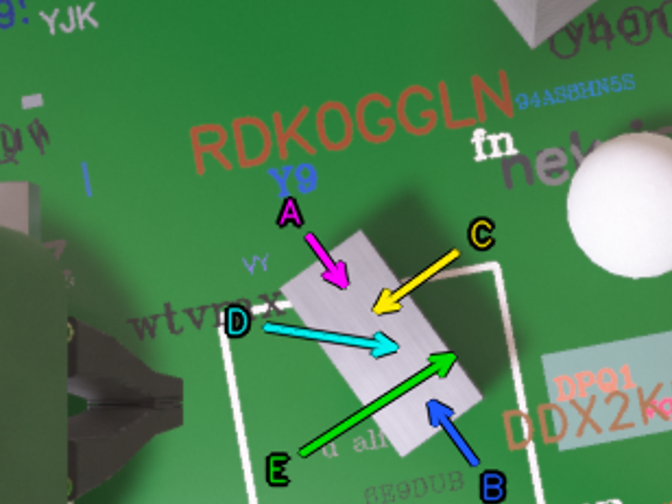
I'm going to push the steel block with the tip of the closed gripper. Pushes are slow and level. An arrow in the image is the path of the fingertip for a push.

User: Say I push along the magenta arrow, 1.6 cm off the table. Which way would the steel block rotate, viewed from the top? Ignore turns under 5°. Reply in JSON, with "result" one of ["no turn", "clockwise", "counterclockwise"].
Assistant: {"result": "no turn"}

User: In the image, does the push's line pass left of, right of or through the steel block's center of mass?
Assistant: Through it

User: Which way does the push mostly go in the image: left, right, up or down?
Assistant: down

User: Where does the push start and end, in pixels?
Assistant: From (309, 236) to (343, 284)
